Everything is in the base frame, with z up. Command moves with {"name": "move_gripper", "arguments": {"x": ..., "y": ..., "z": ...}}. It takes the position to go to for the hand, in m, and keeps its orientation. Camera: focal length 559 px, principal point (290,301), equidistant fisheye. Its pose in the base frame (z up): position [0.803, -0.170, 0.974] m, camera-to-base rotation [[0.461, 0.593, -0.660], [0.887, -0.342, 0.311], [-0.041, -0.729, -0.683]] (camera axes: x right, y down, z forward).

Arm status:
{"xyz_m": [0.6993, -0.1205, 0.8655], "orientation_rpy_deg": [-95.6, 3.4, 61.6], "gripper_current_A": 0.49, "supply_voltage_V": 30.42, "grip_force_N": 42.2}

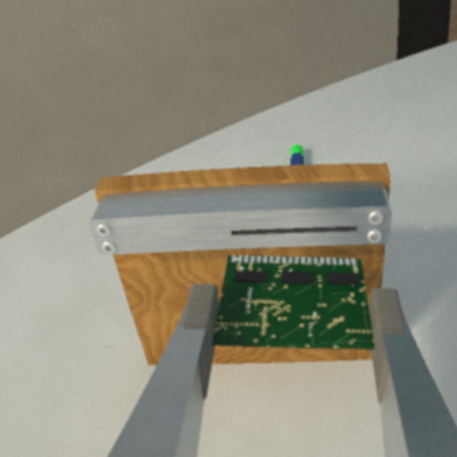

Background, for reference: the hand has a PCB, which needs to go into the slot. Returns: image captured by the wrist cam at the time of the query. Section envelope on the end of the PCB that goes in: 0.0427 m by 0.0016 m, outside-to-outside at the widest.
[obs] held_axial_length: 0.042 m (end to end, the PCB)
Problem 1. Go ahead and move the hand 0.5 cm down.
{"name": "move_gripper", "arguments": {"x": 0.6993, "y": -0.1205, "z": 0.8605}}
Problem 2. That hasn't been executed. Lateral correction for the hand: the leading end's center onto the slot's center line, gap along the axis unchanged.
{"name": "move_gripper", "arguments": {"x": 0.6993, "y": -0.1205, "z": 0.8656}}
